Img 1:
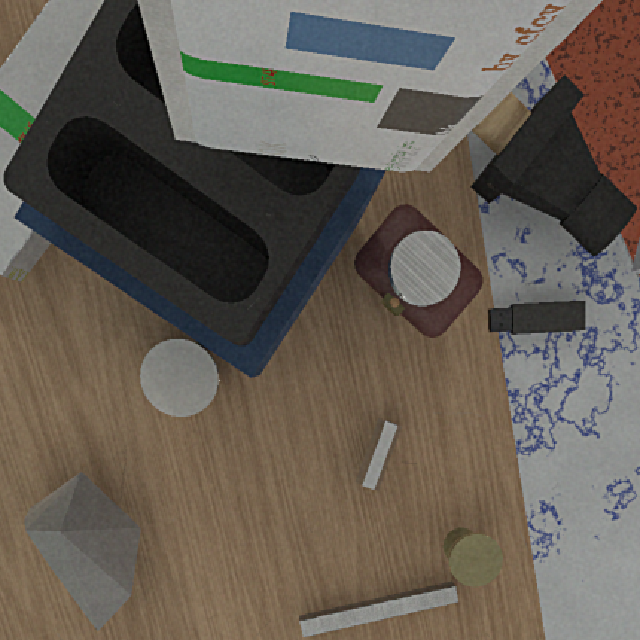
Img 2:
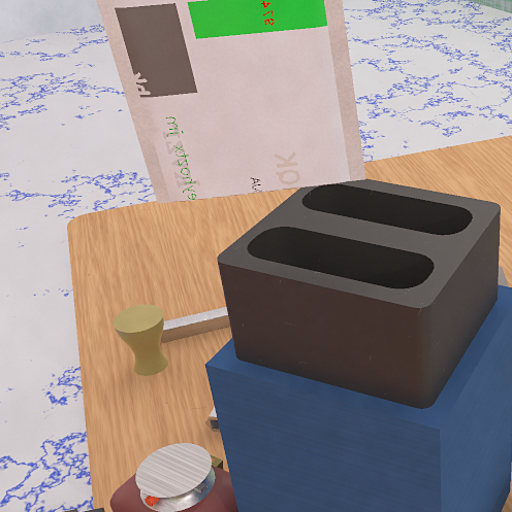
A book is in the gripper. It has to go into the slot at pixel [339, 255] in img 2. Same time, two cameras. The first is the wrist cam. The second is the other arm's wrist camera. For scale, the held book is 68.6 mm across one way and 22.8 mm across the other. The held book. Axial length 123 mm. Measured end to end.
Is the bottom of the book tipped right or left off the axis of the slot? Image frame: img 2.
right
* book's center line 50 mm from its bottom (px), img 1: (333, 37)
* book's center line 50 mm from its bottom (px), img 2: (231, 30)
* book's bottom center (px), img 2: (263, 177)
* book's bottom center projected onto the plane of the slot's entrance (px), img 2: (273, 247)
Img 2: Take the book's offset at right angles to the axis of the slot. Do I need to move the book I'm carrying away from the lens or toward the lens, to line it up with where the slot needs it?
I need to move it toward the lens.
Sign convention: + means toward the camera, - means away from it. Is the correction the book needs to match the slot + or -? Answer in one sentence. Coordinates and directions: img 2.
The correction is +.
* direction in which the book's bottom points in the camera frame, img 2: [0.05, 0.83, 0.56]
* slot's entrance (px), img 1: (230, 100)
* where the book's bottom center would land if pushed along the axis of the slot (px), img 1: (307, 143)
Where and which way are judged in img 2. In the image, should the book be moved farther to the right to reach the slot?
Yes
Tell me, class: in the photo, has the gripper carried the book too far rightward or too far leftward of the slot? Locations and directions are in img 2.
It has carried it too far leftward.
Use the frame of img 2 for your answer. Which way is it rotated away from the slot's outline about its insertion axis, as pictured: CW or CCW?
CCW
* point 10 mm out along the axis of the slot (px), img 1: (227, 88)
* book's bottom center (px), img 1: (310, 113)
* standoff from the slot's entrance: 27.9 mm
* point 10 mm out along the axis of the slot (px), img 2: (336, 231)
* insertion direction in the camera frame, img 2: [-0.01, 0.83, 0.55]
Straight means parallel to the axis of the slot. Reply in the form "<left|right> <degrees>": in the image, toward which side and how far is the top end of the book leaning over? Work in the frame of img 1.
right 3
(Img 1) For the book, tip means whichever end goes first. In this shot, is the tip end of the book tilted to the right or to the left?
It's tilted to the left.
